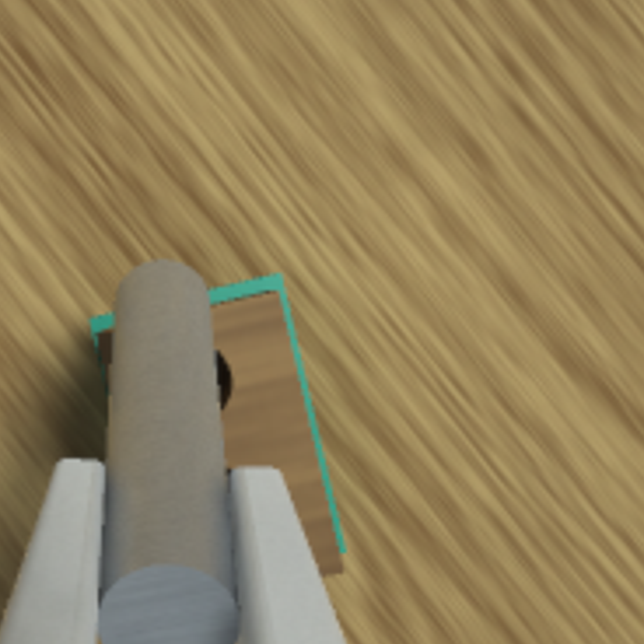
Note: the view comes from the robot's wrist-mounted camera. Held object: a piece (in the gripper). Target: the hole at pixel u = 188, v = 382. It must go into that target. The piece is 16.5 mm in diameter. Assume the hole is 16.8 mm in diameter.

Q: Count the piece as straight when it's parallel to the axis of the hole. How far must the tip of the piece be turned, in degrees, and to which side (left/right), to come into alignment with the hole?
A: 2 degrees, right
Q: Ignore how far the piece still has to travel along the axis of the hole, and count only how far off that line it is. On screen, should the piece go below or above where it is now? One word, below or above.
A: below
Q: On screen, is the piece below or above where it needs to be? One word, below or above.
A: above
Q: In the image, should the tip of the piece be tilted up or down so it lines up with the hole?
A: down
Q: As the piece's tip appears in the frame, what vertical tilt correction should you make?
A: Tip tilted down
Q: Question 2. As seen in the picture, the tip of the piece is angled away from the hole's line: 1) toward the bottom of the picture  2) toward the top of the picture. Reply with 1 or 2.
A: 2
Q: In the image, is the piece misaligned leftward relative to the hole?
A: Yes
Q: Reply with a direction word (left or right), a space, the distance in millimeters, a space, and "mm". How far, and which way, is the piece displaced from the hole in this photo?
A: left 4.6 mm
